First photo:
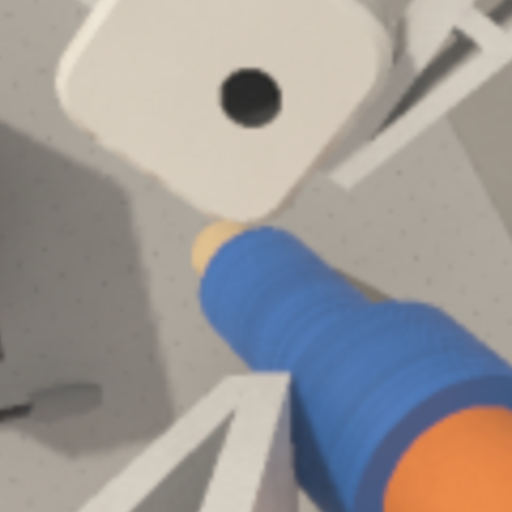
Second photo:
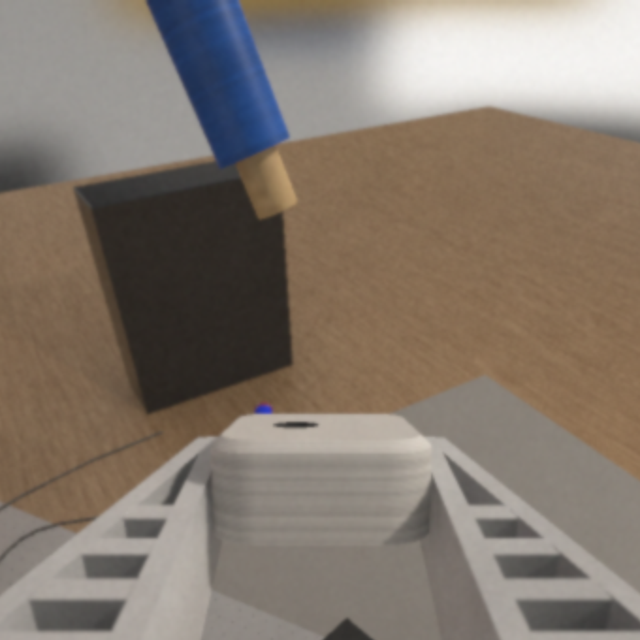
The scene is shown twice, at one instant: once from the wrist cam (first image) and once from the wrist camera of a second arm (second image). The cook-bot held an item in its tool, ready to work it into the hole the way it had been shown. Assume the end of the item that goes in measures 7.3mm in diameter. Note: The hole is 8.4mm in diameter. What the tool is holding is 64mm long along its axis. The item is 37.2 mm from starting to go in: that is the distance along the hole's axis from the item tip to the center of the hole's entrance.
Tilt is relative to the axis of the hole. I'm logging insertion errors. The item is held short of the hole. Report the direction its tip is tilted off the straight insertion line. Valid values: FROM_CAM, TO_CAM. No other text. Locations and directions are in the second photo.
FROM_CAM

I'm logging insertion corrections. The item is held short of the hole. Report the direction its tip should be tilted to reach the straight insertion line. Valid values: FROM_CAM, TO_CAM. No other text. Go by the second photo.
TO_CAM
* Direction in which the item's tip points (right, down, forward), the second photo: [0.37, 0.81, 0.46]
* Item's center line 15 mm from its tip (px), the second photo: (240, 118)
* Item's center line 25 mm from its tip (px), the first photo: (322, 348)
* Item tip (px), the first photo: (222, 250)

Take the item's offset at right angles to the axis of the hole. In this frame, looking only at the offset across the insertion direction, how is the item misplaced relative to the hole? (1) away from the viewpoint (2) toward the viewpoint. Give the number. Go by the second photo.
1

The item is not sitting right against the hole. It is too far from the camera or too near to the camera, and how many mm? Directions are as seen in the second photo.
Too far from the camera, by 2 mm.
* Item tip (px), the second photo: (278, 210)
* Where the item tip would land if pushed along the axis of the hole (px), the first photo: (259, 124)
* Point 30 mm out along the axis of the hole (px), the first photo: (220, 192)

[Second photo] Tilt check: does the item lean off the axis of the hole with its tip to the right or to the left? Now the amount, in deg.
22.8° right

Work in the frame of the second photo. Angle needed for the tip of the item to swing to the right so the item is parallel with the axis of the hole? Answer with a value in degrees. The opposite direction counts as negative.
-22.8
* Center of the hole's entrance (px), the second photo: (296, 424)
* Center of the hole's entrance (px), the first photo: (250, 98)
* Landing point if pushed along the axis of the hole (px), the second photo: (280, 423)
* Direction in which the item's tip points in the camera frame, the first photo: [-0.49, -0.43, 0.76]
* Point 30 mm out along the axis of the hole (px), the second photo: (294, 251)
